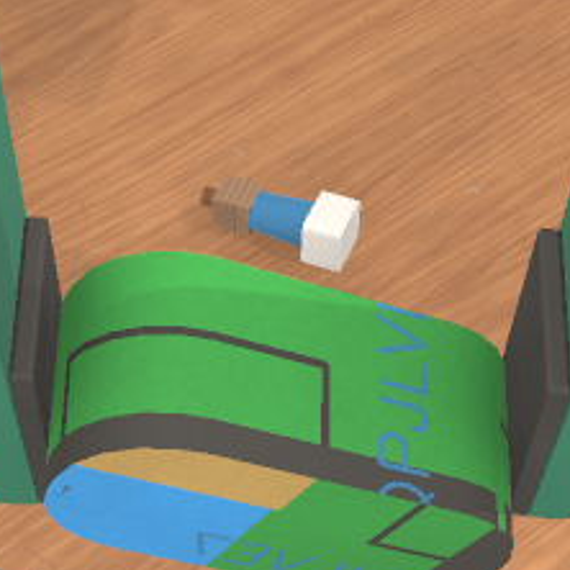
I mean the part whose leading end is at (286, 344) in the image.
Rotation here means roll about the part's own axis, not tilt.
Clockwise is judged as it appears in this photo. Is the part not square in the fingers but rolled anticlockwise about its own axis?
no
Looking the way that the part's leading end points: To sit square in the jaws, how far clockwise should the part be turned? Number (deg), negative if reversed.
-25
